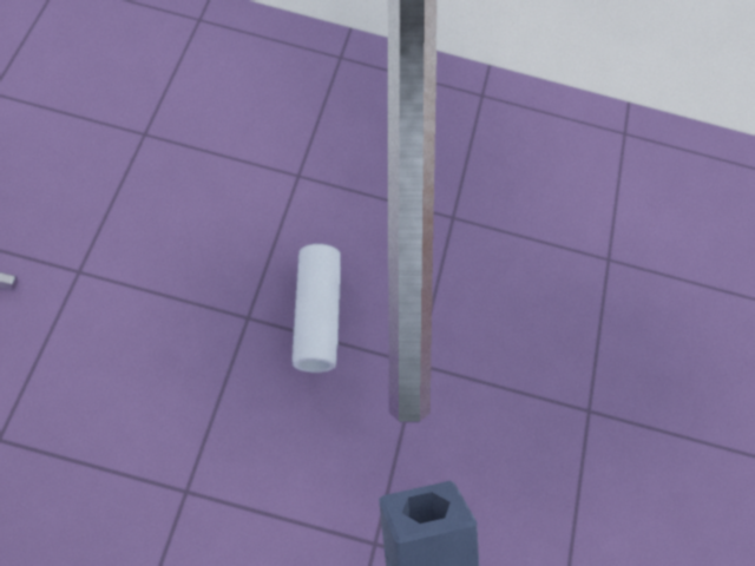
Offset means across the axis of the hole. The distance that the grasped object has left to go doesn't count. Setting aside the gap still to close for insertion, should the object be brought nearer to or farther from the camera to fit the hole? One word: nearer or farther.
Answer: nearer
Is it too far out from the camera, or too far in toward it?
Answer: Too far out from the camera, 5 mm.
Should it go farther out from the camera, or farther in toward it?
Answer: Farther in toward the camera, 5 mm.
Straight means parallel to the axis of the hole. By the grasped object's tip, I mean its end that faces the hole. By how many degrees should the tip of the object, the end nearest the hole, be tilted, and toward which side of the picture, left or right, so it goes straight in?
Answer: 5° to the right
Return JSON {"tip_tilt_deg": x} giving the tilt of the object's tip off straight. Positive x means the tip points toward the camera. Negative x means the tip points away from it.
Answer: {"tip_tilt_deg": 3}
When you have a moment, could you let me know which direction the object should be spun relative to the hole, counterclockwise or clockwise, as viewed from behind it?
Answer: Counterclockwise
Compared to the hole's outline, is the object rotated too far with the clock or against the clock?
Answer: with
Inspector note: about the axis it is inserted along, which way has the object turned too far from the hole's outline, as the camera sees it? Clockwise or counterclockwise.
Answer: clockwise
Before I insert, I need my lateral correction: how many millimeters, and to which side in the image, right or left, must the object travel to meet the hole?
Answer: 1 mm, right
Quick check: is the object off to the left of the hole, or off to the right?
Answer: It's off to the left.
